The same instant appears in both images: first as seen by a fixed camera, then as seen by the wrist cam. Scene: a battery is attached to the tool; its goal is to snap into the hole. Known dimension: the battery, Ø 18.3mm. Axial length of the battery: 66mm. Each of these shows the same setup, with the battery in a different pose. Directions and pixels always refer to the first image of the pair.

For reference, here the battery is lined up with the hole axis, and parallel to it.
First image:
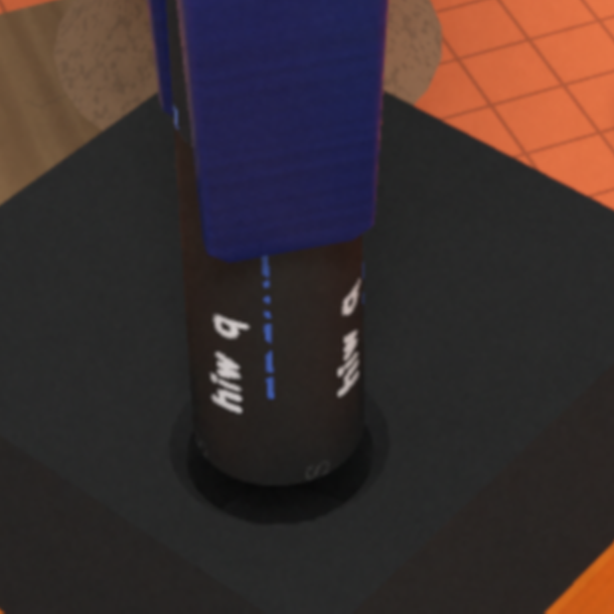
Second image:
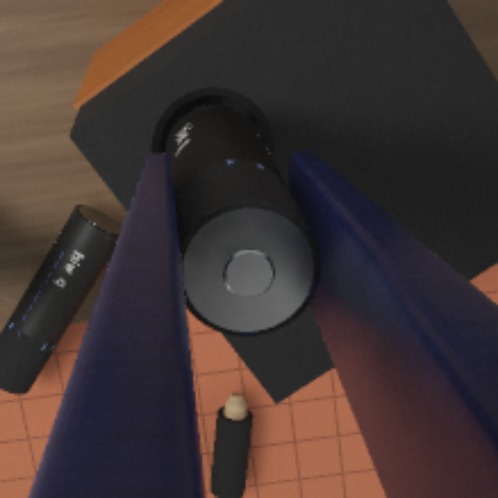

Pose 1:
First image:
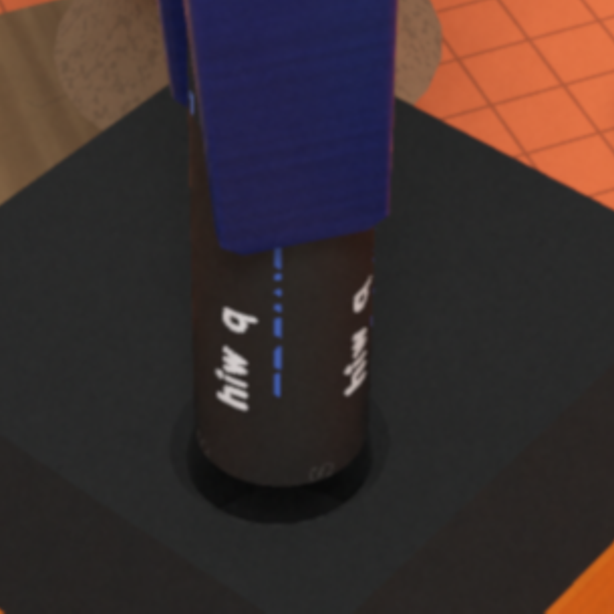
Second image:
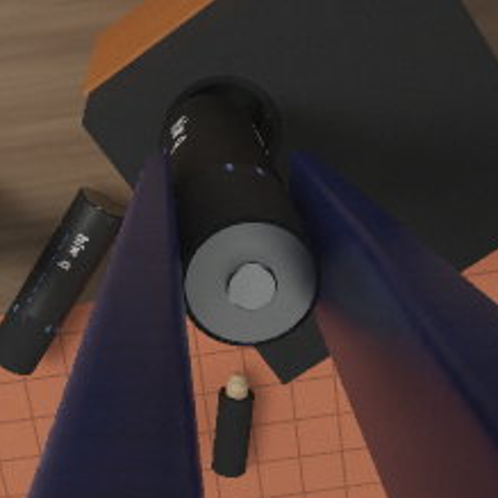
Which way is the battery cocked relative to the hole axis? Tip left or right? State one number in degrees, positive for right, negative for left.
-1.8

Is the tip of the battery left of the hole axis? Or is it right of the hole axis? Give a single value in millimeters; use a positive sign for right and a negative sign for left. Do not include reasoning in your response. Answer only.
0.3

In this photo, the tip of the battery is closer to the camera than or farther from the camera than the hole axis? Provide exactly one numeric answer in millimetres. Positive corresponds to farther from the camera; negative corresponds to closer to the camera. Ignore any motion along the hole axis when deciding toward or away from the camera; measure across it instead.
-3.4

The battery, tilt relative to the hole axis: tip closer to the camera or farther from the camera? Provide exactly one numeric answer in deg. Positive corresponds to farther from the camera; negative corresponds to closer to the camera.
-1.2

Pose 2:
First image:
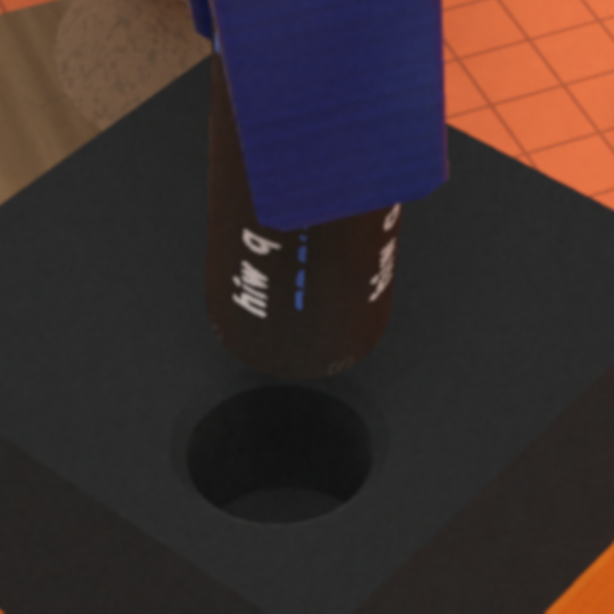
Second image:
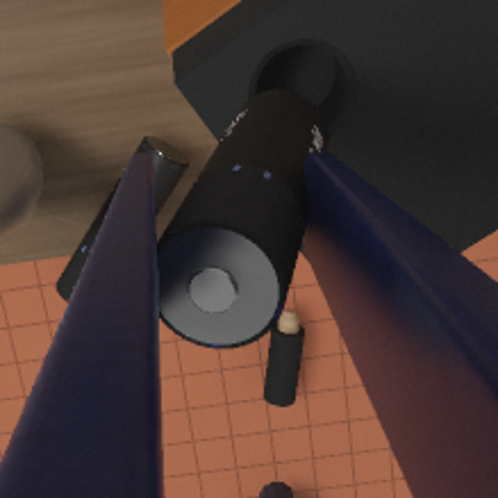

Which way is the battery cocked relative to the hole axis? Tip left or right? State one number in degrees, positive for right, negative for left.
-3.0

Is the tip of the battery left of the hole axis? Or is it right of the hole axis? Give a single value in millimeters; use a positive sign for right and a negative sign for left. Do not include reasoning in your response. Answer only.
2.4

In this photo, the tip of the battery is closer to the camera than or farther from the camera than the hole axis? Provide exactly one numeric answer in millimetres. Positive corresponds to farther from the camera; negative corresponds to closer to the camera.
-8.1

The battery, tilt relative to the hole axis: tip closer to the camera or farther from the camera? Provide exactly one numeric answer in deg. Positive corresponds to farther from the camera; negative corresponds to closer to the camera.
14.1

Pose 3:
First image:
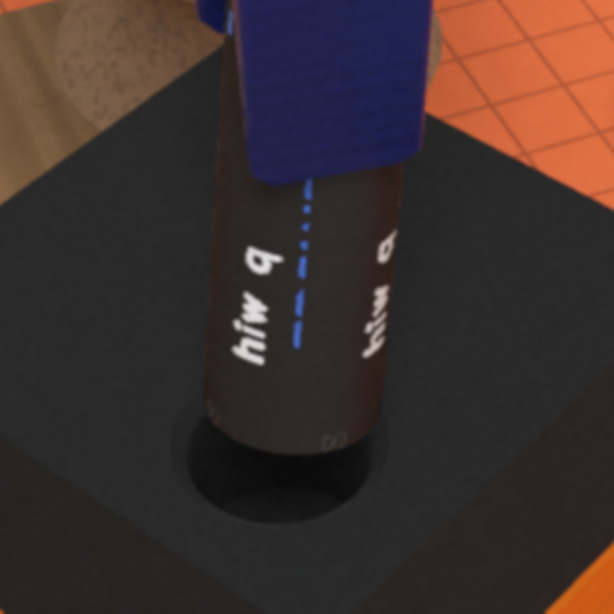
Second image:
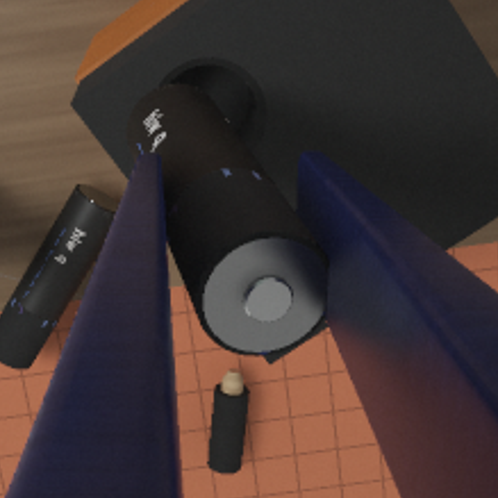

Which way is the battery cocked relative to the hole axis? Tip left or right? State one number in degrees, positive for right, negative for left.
-5.2

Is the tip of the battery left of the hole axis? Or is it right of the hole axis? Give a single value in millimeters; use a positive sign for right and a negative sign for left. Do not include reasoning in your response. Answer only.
1.4

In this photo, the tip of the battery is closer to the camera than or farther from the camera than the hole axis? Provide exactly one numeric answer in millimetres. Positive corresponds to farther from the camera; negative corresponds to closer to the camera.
-7.0

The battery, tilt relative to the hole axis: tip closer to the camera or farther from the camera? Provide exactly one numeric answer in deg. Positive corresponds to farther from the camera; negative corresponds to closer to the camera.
-10.1

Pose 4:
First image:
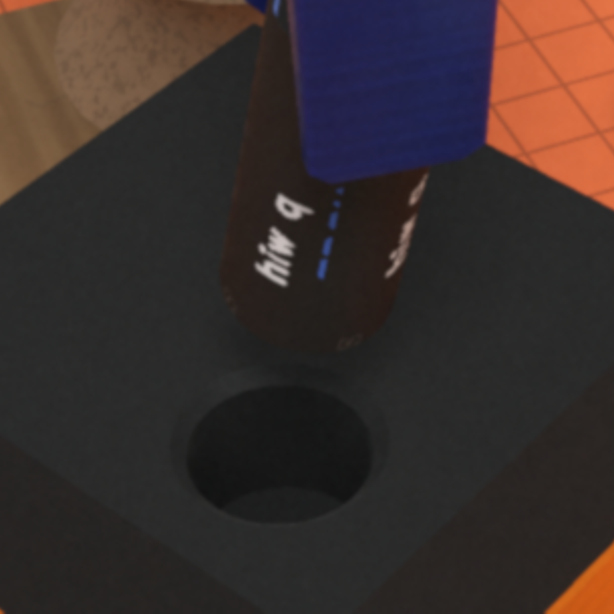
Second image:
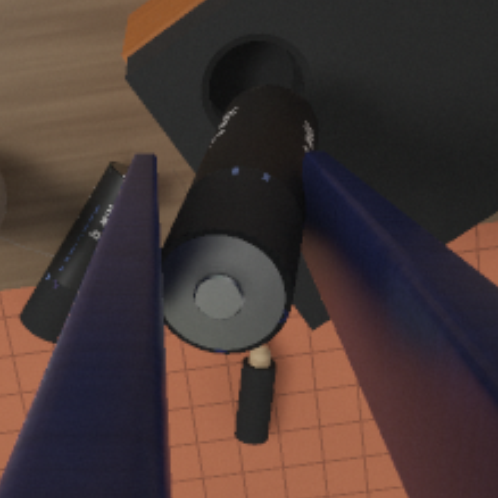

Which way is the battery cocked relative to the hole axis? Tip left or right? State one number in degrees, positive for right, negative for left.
-8.3

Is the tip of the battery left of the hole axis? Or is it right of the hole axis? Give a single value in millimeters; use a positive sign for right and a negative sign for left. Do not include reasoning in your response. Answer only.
3.5

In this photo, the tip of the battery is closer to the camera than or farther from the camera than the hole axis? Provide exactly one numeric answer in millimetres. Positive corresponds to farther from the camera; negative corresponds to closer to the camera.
0.6

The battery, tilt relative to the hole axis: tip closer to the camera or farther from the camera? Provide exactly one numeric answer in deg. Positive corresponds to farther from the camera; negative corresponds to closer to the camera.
10.9
